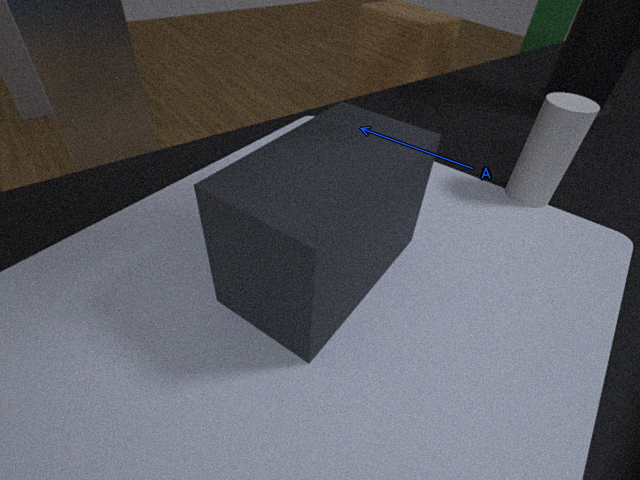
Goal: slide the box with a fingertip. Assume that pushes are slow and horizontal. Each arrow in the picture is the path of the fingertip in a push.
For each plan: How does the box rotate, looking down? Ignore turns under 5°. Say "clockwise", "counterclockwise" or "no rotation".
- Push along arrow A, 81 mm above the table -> counterclockwise
